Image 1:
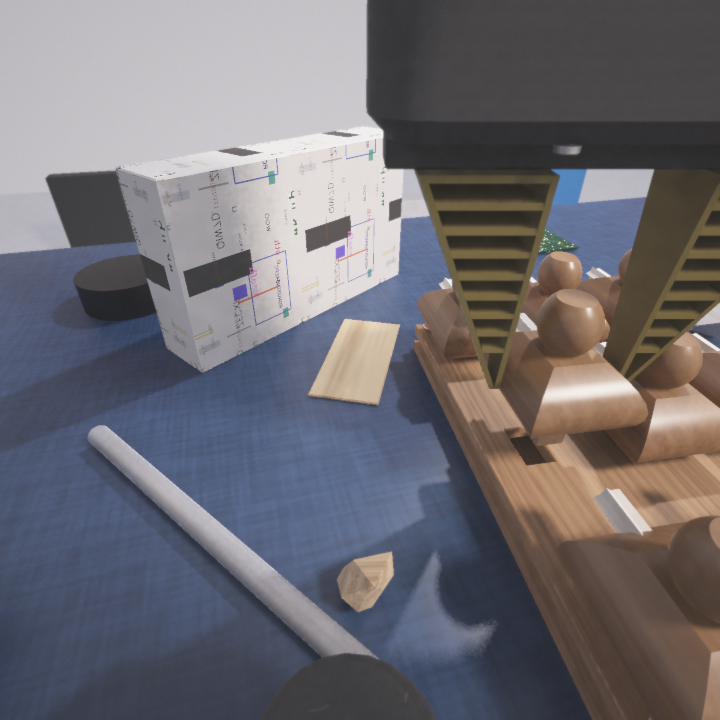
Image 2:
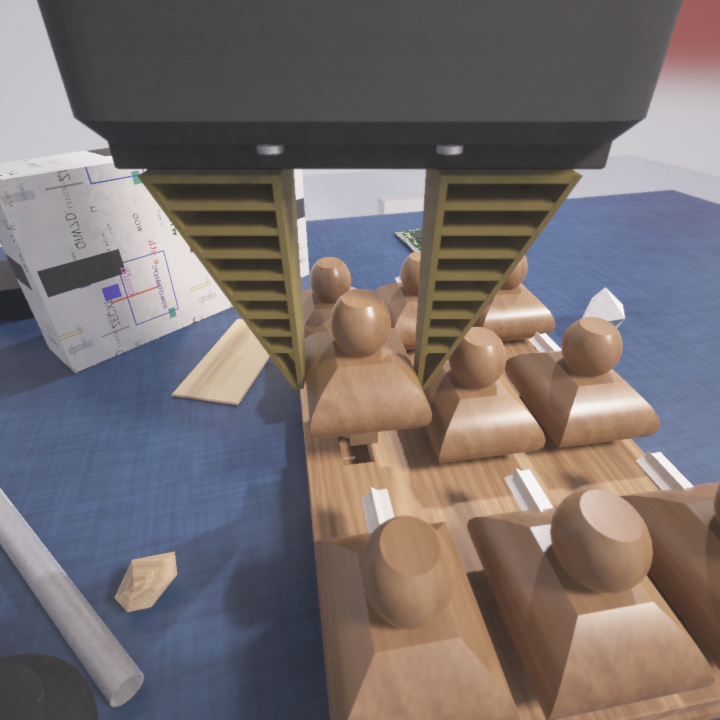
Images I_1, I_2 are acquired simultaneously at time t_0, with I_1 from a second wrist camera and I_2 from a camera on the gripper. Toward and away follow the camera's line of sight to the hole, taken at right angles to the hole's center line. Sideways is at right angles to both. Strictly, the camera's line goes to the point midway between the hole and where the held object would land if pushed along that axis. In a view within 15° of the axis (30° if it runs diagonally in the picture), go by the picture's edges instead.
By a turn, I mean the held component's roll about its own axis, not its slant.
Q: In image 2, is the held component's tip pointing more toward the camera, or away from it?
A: Away
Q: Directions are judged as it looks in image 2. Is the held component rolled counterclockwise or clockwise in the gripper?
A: Counterclockwise
